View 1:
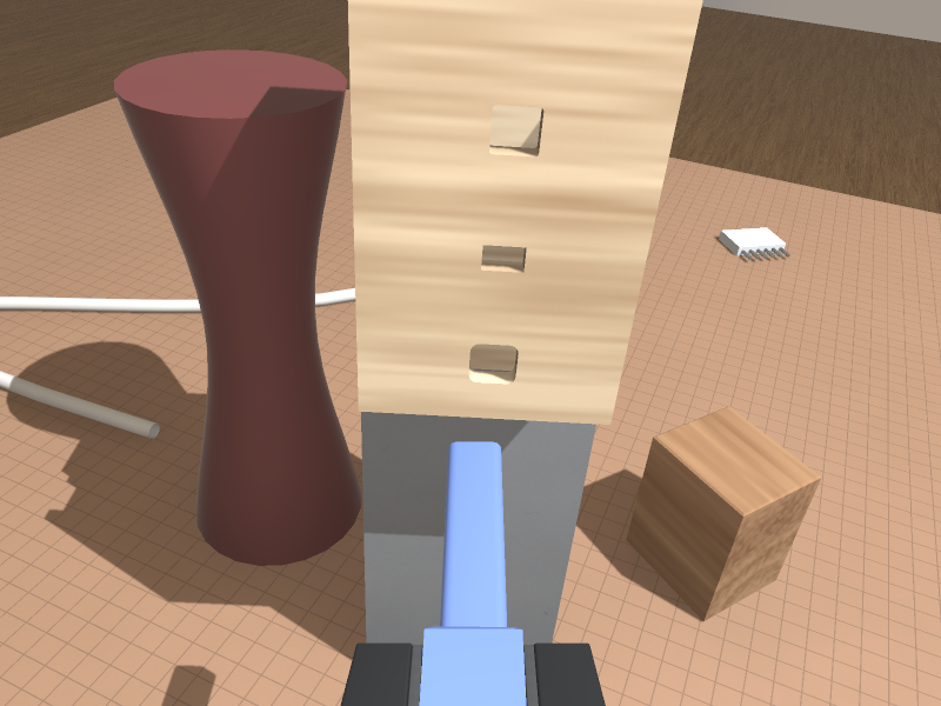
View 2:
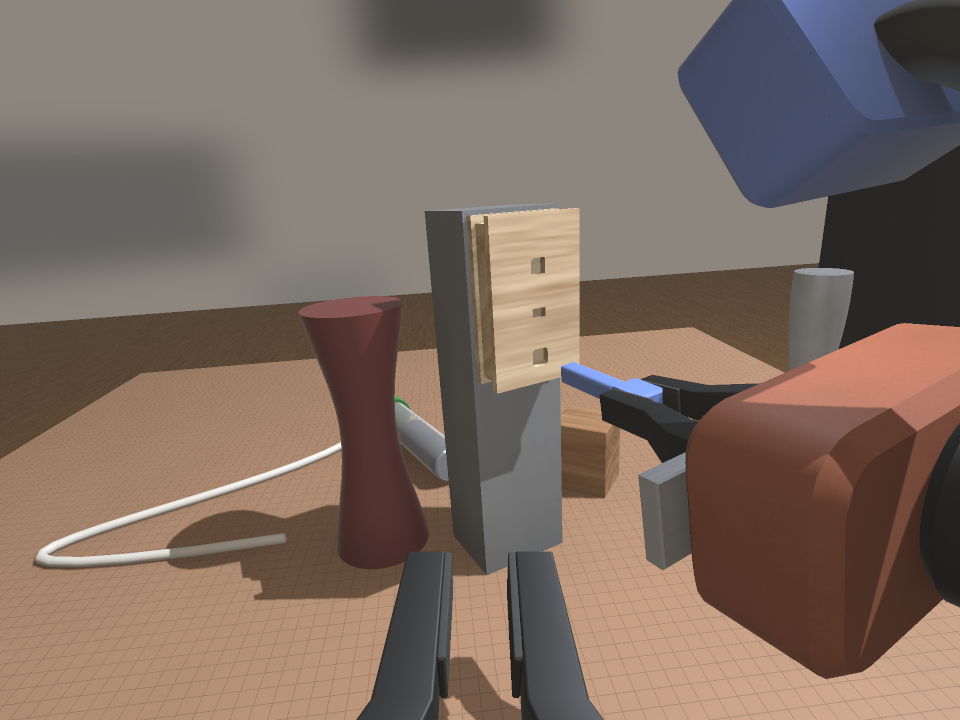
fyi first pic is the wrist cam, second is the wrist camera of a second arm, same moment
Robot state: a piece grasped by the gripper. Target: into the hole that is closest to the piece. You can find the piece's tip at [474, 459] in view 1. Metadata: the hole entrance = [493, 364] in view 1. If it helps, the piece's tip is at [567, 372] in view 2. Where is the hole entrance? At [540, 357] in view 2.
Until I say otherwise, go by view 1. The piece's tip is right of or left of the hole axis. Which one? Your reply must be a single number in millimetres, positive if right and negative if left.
-3
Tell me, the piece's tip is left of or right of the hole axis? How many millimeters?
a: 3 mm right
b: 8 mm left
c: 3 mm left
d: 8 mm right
c
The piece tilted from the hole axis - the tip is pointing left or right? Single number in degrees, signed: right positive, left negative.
0
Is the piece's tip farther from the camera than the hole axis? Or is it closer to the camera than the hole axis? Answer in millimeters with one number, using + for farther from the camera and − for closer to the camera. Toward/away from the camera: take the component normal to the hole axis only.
0
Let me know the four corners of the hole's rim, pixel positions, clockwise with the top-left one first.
[470, 343], [519, 346], [514, 384], [467, 381]
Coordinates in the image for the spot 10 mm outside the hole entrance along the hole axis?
[494, 399]
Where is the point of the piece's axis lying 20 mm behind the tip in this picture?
[474, 562]
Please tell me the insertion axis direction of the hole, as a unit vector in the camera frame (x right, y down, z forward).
[0.01, -0.58, 0.81]
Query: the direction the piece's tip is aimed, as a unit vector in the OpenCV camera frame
[0.01, -0.58, 0.81]
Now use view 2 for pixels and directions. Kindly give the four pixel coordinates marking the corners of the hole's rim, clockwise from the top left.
[532, 350], [547, 346], [548, 363], [533, 367]
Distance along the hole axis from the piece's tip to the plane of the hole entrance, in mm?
25 mm
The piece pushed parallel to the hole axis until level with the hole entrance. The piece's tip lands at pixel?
[534, 358]
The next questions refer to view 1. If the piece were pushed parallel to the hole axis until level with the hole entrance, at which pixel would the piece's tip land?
[475, 362]
